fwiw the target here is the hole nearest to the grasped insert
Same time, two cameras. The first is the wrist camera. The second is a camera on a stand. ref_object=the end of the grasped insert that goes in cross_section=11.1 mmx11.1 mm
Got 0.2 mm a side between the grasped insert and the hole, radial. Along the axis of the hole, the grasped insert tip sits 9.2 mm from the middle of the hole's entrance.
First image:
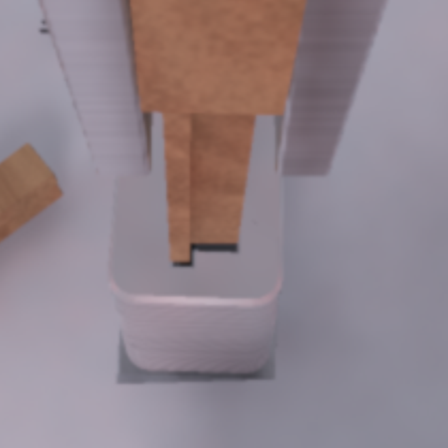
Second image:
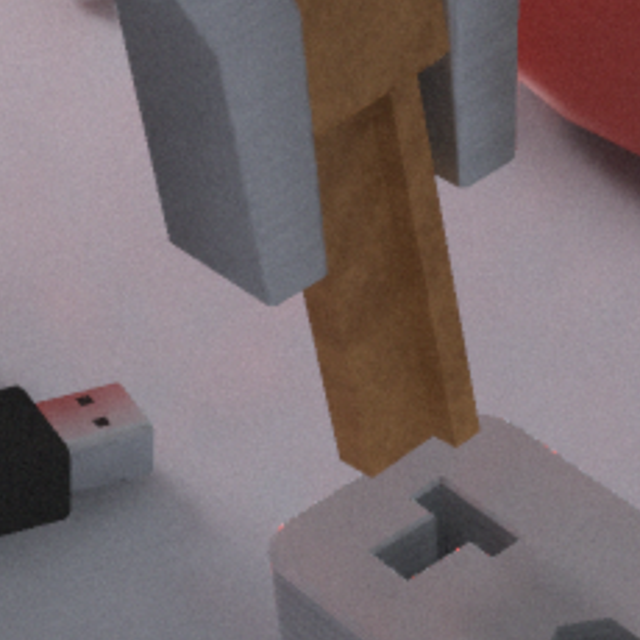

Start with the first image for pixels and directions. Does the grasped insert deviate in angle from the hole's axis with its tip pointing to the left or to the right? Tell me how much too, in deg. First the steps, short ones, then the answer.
Tip at (204, 230)
30 mm back along its center line: (209, 115)
If it were straight, that would be at (201, 93)
The difference has a component of 7.6 px to the right
At about 7.97 px/mm, that's 7.6 / 7.97 = 1.0 mm
Its back end leans asin(1.0 / 30) = 2° that way, so its tip points to the left
Final answer: left, 2°
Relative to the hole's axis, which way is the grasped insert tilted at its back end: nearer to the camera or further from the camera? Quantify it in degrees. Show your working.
Tip at (204, 230)
30 mm back along its center line: (209, 115)
If it were straight, that would be at (201, 93)
The difference has a component of 21.1 px nearer to the camera
At about 6.76 px/mm, that's 21.1 / 6.76 = 3.1 mm
Its back end leans asin(3.1 / 30) = 6° that way, so its tip points further from the camera
Final answer: nearer, 6°
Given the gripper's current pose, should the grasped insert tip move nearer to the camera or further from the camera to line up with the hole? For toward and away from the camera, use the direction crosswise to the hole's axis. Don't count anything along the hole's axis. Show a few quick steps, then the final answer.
The first image: tip at (204, 230), hole at (206, 237)
The second image: tip at (399, 442), hole at (435, 535)
Let g be the gap along the axis, d the offset away from the first image's camera, and s the offset to the right in the first image
s ≈ -0.3 mm
In the first image it looks 1.1 mm out along the axis: 0.54 g + 0.84 d = 1.1
In the second image it looks 9.2 mm out along the axis: 0.73 g - 0.51 d - 0.45 s = 9.2
Solving: g = 9.2 mm, d = -4.6 mm
Final answer: further
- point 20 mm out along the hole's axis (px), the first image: (204, 162)
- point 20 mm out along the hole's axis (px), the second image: (423, 377)
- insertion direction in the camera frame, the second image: [0.14, 0.71, 0.69]
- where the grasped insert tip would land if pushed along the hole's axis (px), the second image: (405, 512)
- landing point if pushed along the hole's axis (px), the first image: (204, 260)
